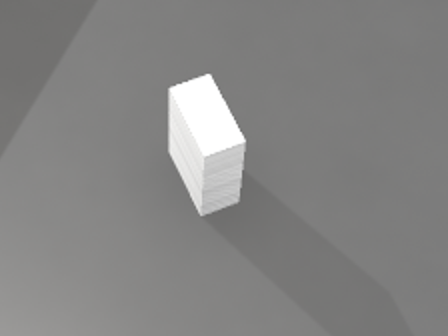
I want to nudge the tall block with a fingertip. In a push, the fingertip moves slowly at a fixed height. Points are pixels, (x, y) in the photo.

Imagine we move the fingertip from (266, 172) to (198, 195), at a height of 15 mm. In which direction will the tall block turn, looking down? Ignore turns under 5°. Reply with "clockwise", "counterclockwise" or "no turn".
clockwise
